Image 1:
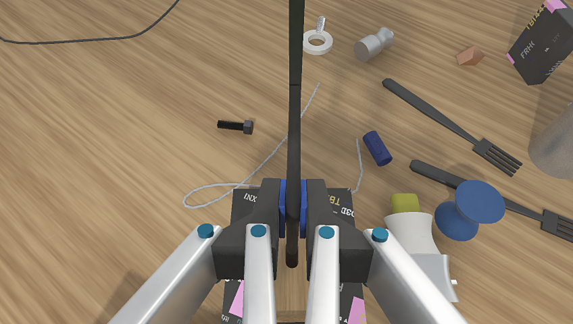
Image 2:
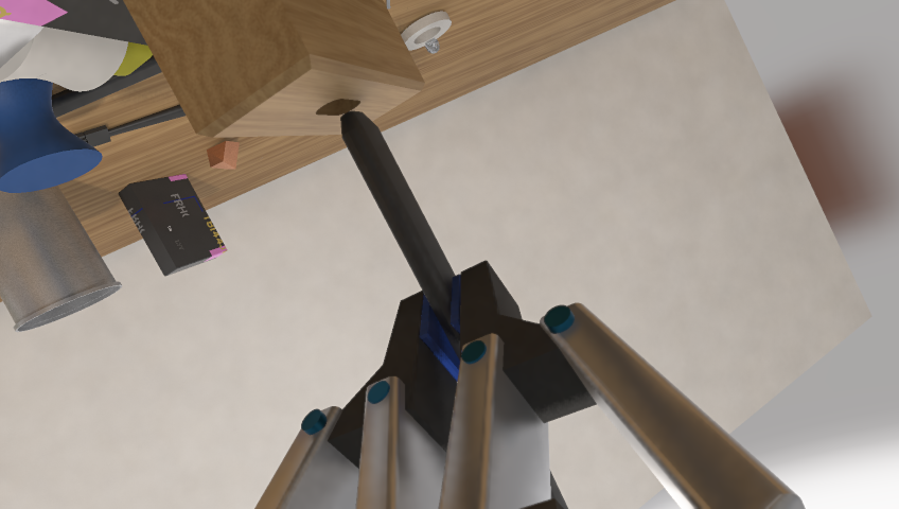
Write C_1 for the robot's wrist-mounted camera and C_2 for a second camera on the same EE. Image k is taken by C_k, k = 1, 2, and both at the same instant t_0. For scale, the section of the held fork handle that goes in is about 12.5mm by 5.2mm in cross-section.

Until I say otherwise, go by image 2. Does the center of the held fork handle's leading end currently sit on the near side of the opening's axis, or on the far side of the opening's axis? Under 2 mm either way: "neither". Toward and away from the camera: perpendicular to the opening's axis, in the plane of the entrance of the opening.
Far side

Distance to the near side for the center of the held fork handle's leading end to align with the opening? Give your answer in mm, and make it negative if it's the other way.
4

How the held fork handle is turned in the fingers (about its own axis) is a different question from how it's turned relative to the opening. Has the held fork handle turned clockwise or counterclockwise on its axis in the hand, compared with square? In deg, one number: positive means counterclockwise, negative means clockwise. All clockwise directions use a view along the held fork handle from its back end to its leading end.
0

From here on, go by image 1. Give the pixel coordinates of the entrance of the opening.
(291, 254)

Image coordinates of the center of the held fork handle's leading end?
(292, 243)

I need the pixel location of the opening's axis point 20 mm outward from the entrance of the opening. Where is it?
(292, 241)

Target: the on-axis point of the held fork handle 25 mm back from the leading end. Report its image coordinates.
(292, 226)

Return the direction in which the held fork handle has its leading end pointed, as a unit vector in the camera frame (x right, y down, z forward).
[0.00, 0.51, 0.86]

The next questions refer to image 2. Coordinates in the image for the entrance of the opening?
(339, 107)

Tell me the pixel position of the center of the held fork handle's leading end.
(351, 115)

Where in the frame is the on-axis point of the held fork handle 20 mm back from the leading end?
(396, 200)

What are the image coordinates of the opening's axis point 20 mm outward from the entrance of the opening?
(385, 196)

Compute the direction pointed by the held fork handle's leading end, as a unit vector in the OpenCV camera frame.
[-0.46, -0.89, -0.07]

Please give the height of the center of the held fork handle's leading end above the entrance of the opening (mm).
1 mm

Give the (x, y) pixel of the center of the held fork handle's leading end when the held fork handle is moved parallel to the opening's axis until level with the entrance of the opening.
(348, 108)

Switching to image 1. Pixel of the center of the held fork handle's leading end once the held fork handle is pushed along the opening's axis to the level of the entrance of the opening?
(292, 244)
